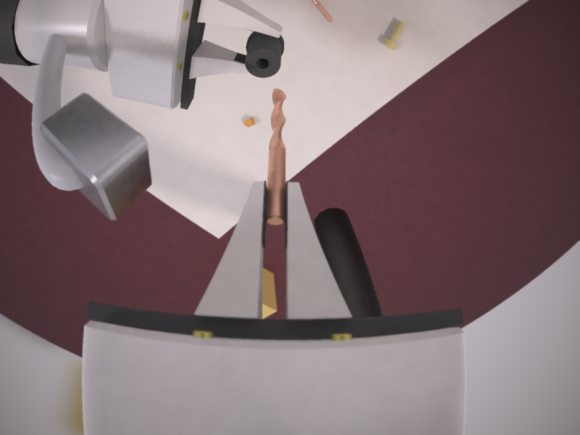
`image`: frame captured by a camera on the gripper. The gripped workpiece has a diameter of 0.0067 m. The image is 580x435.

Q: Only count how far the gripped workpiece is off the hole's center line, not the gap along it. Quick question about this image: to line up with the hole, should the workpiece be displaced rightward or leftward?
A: It should be displaced leftward.
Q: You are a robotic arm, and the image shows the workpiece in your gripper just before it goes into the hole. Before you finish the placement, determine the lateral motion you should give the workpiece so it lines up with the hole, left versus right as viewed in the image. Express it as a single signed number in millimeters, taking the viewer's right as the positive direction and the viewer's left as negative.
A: -9.7 mm
